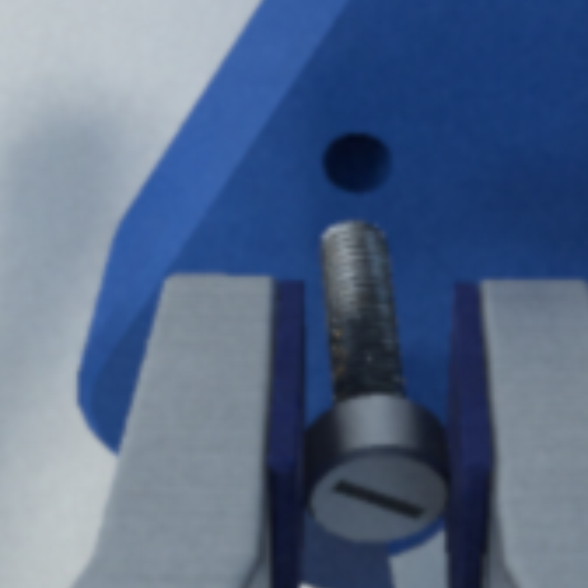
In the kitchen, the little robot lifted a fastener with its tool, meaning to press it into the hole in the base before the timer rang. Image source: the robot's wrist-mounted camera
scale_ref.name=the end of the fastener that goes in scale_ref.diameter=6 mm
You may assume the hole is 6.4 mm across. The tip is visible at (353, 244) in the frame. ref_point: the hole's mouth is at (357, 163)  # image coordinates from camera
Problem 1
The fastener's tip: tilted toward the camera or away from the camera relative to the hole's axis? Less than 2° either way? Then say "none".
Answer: Toward
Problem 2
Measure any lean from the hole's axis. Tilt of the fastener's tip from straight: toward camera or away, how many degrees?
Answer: Toward, 9°
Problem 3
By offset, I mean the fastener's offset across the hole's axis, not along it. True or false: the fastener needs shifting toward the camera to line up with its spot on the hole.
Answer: True
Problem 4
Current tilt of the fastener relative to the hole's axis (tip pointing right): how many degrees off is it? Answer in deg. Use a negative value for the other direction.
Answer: -6
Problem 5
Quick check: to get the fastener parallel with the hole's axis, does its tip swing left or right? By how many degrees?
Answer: 6° right
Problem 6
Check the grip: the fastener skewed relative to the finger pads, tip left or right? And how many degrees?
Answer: 4° left
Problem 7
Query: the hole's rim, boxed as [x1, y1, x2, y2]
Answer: [322, 132, 393, 193]
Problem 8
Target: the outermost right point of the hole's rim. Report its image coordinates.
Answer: (393, 165)
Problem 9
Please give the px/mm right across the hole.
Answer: 11.1
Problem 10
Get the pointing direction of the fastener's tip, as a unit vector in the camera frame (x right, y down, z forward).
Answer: [-0.07, -0.72, 0.69]
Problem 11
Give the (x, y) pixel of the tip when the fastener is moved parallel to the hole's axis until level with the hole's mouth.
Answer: (356, 186)
